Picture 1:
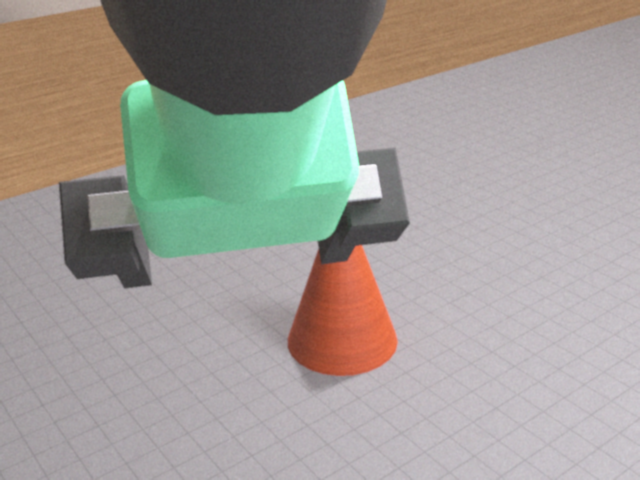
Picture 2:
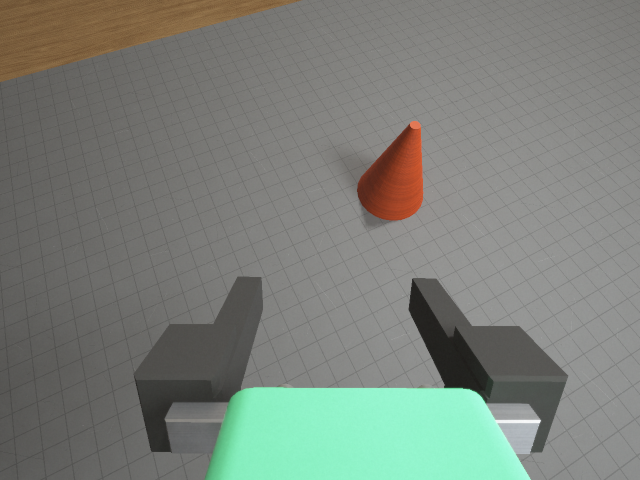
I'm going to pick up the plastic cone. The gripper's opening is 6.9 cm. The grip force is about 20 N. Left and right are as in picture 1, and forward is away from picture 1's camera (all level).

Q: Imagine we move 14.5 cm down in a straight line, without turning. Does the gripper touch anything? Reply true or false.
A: false
